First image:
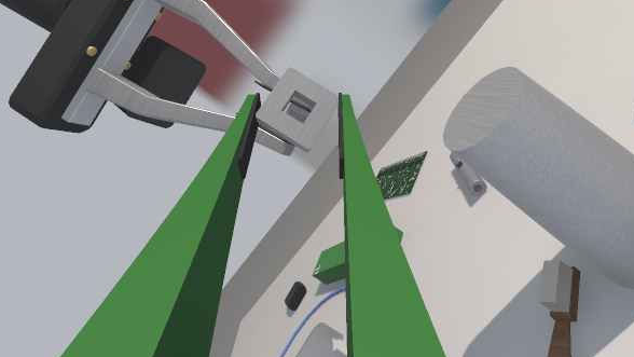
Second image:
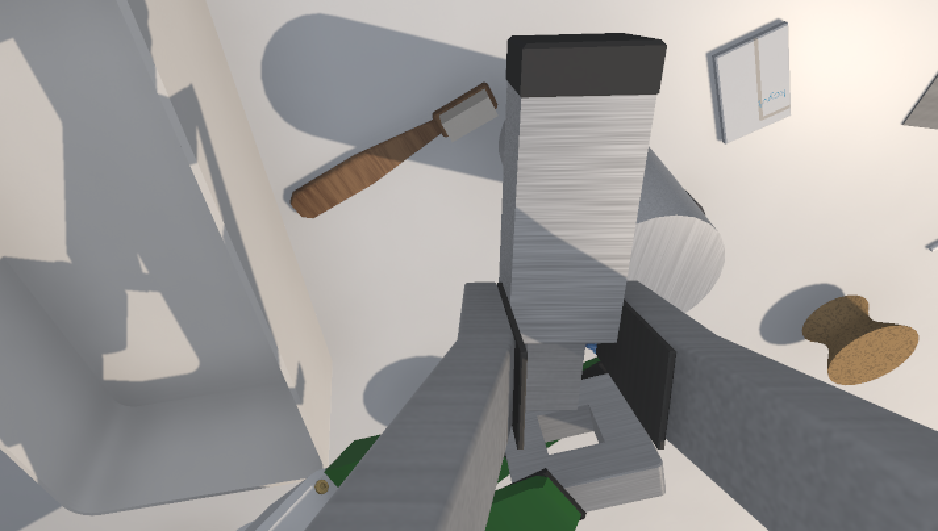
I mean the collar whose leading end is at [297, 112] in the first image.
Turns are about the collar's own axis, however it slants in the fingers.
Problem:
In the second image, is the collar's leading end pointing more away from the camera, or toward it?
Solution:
Toward
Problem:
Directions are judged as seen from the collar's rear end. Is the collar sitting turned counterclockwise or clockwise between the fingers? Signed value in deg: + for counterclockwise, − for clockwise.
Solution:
-30
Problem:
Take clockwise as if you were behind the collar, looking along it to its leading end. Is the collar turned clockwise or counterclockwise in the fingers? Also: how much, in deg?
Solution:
Clockwise, 30°
